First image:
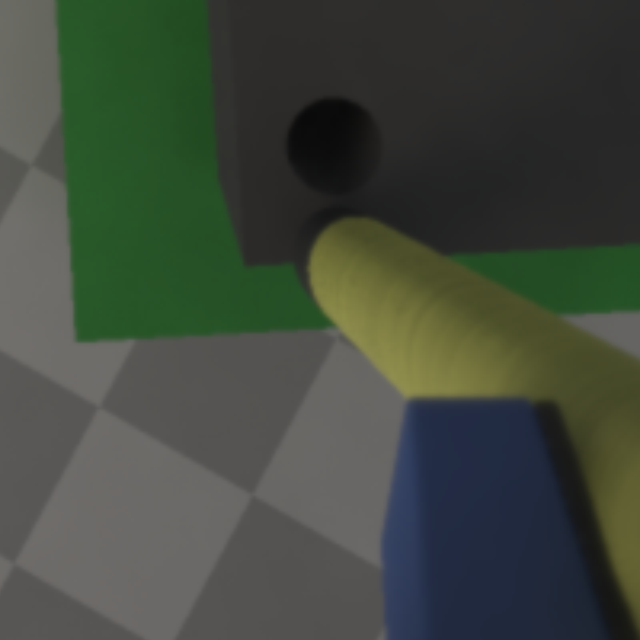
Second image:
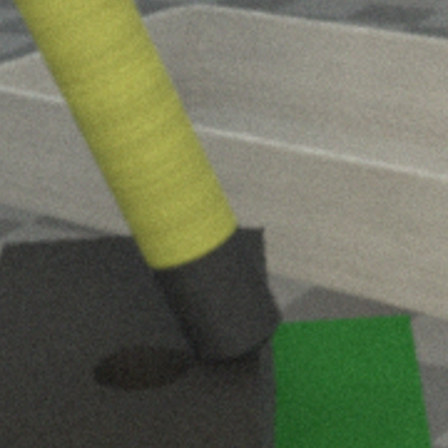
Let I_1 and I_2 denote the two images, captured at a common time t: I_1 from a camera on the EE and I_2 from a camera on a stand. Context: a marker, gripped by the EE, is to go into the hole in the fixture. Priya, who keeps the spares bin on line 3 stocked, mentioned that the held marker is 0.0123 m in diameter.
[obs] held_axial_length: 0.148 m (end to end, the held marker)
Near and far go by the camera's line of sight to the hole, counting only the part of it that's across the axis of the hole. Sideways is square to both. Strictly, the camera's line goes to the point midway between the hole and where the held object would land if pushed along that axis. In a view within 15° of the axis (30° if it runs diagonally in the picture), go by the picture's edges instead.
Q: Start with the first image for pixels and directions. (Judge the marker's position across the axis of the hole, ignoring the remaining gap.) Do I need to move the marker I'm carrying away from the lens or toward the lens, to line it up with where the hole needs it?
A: I need to move it toward the lens.
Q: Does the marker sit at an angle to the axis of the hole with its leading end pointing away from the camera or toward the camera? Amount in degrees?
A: Away, 18.2°
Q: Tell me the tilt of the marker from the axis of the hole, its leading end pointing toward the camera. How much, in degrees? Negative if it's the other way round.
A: -18.2
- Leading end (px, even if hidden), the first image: (340,258)
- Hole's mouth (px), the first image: (334,146)
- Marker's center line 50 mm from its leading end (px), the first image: (432,327)
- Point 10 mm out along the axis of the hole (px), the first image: (352,178)
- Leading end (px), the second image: (240,340)
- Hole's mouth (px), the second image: (142,367)
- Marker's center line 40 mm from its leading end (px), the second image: (100,55)
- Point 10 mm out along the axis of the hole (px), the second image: (133,296)
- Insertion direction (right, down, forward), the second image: [0.05, 0.90, 0.43]
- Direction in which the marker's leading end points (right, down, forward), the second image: [0.38, 0.82, 0.42]
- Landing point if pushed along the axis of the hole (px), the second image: (242,364)
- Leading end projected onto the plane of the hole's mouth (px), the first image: (334,245)
